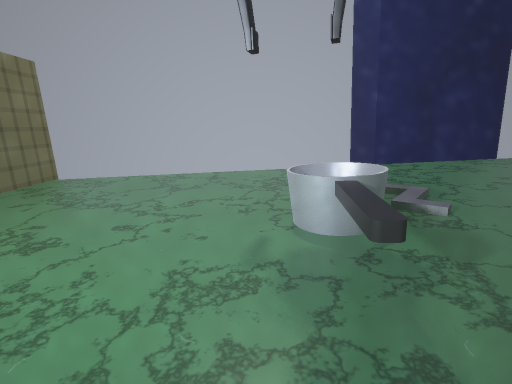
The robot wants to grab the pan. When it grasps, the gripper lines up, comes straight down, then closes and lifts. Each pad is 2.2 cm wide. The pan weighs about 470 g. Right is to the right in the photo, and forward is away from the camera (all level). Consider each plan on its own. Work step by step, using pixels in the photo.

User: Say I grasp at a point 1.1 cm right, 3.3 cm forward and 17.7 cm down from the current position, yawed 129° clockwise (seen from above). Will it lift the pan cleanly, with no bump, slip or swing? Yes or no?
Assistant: Open fingertips: [275, 193] and [322, 183]
Their height above the table: 3.2 cm
Way in: clear.
The fingers overlap it by 3.4 cm from their tips.
They meet a corner or a slope.
That's too steep for friction to hold.
Answer: No

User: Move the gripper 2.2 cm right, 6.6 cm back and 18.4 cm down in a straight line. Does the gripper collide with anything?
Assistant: Path of the gripper's tip: [292, 46] to [323, 213]
Height above the table: 20.9 cm to 2.5 cm
After 15.4 cm, a finger hits the pan at [359, 175].
Answer: Yes

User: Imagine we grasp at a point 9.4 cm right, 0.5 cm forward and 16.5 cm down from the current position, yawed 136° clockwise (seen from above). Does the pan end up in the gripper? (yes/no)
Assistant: Open fingertips: [340, 184] and [390, 176]
Their height above the table: 4.4 cm
Way in: clear.
The fingers overlap it by 2.2 cm from their tips.
Width at the pads: 0.7 cm
Once gripped, the pads press on it about 5° from head-on.
Weight: about 470 g
Center of mass: [336, 201], 6.0 cm horizontally from the middle of where it's gripped
The pads can hold that.
Answer: yes

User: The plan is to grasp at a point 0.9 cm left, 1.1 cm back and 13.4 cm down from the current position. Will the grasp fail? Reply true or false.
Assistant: Open fingertips: [254, 162] and [324, 162]
Their height above the table: 7.5 cm
Way in: clear.
Between the pads: nothing. They close 0.9 cm short of it.
Answer: true

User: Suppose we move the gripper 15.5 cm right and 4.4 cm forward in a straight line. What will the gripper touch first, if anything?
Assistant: Path of the gripper's tip: [292, 46] to [405, 49]
Height above the table: 20.9 cm to 20.9 cm
Nothing is in the way.
Answer: Nothing

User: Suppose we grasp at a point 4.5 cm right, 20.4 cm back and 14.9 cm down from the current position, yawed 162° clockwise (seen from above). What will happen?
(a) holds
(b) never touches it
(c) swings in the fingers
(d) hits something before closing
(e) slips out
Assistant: Open fingertips: [341, 227] and [490, 220]
Their height above the table: 5.9 cm
Way in: clear.
The fingers overlap it by 0.3 cm from their tips.
Width at the pads: 2.1 cm
Once gripped, the pads press on it head-on.
Weight: about 470 g
Center of mass: [336, 201], 17.1 cm horizontally from the middle of where it's gripped
That's more twist than the pads can resist.
Answer: c

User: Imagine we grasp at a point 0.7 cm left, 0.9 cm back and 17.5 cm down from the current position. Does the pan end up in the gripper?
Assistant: Open fingertips: [257, 193] and [326, 195]
Their height above the table: 3.4 cm
Way in: clear.
The fingers overlap it by 3.2 cm from their tips.
Width at the pads: 0.8 cm
Once gripped, the pads press on it about 10° from head-on.
Weight: about 470 g
Center of mass: [336, 201], 5.6 cm horizontally from the middle of where it's gripped
The pads can hold that.
Answer: Yes

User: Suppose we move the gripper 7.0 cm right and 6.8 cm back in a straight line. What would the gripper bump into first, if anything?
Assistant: Path of the gripper's tip: [292, 46] to [376, 23]
Height above the table: 20.9 cm to 20.9 cm
Nothing is in the way.
Answer: Nothing
